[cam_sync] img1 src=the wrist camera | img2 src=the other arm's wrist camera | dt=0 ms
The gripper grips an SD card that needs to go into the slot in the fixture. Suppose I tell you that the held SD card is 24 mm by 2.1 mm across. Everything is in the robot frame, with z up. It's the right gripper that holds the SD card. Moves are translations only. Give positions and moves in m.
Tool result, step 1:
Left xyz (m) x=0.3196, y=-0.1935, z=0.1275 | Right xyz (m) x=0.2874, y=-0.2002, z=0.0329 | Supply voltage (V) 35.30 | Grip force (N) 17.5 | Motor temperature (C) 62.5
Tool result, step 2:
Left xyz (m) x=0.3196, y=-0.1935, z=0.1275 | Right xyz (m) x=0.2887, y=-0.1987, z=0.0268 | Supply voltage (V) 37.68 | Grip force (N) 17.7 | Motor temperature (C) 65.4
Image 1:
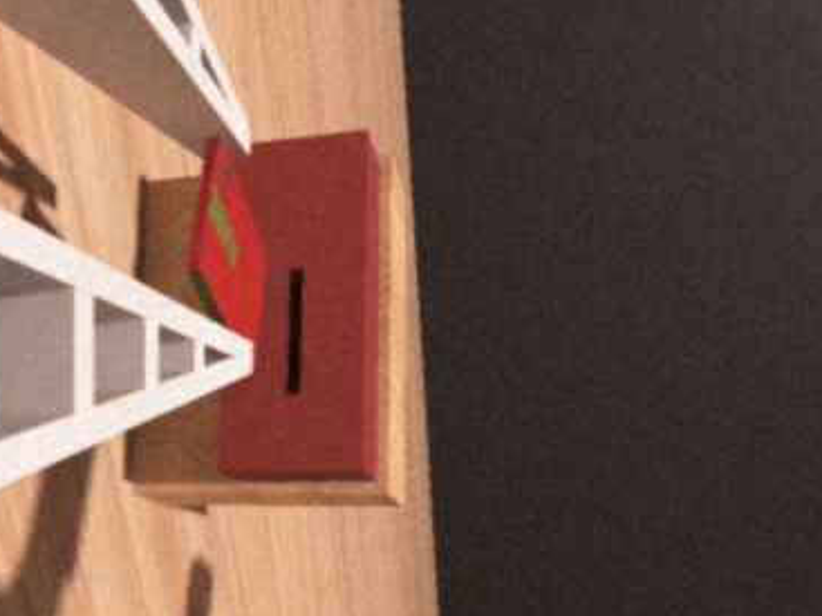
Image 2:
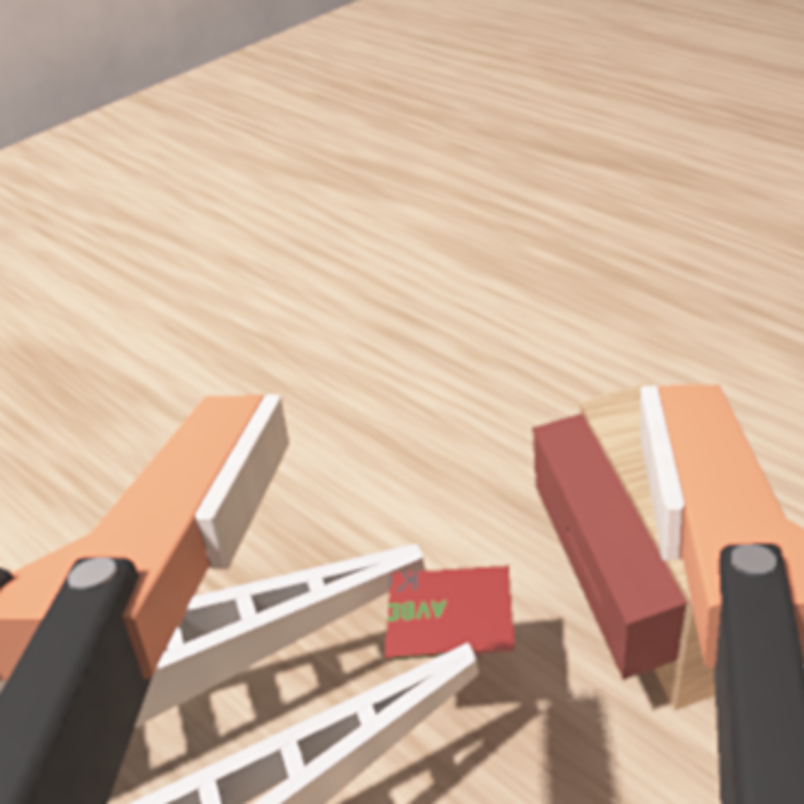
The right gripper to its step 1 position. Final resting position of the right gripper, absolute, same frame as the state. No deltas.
x=0.2874, y=-0.2002, z=0.0329
